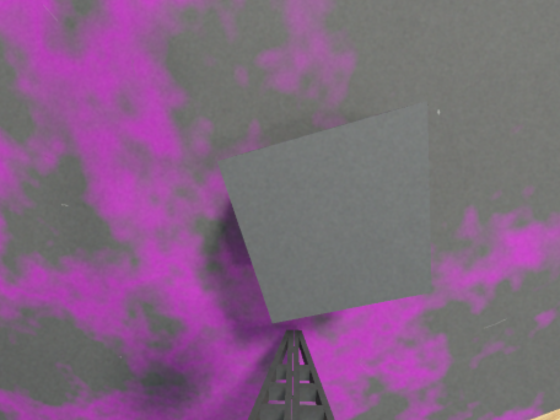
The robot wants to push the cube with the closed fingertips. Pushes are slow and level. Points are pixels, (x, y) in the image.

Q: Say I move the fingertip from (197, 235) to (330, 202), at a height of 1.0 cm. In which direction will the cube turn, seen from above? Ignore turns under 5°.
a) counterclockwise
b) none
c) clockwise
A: b

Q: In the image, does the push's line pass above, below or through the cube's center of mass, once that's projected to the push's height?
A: Through it

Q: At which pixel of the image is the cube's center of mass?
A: (327, 211)

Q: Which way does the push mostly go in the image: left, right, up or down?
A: right
